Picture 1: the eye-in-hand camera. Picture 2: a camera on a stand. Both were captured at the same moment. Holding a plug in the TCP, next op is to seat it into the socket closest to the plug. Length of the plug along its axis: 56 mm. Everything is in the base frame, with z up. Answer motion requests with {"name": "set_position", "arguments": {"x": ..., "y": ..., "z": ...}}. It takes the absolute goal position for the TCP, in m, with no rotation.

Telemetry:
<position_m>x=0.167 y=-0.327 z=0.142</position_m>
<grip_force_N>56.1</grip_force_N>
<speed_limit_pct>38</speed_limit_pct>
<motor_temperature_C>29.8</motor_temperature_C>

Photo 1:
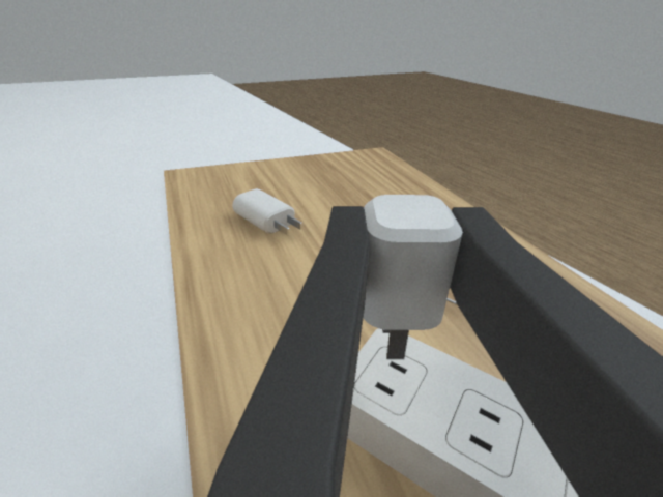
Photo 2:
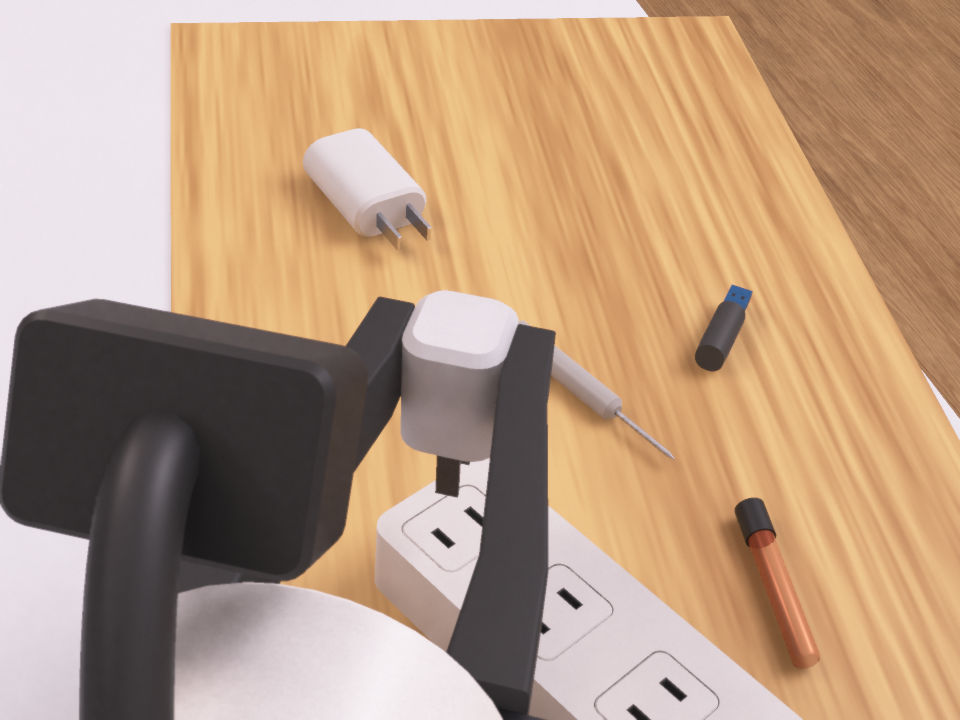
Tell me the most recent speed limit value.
38%
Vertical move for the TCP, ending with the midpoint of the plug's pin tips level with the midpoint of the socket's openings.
{"name": "set_position", "arguments": {"x": 0.167, "y": -0.327, "z": 0.119}}
